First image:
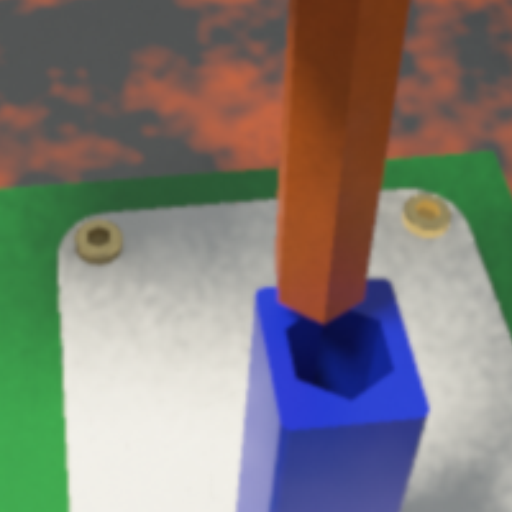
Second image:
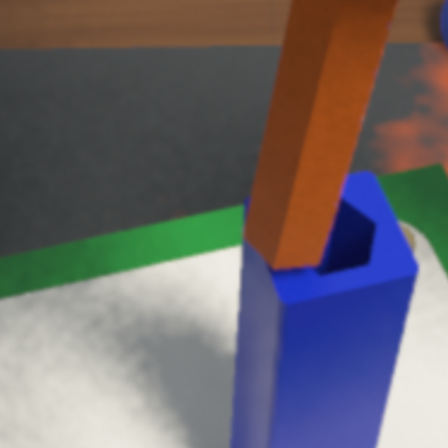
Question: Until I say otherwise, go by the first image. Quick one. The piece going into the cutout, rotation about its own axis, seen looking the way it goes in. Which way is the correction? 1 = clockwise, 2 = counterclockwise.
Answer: 2
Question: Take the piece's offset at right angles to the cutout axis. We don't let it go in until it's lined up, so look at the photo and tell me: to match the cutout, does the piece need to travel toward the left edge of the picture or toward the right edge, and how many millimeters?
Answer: Toward the right edge, 2.4 mm
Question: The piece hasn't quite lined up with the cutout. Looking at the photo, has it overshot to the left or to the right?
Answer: It has overshot to the left.
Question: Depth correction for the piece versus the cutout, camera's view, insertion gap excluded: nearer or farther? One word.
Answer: nearer
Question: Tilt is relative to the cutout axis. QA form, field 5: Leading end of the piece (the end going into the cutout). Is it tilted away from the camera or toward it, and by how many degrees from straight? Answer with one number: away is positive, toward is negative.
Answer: 5°
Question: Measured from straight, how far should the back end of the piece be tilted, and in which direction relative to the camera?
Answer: 5°, away from the camera
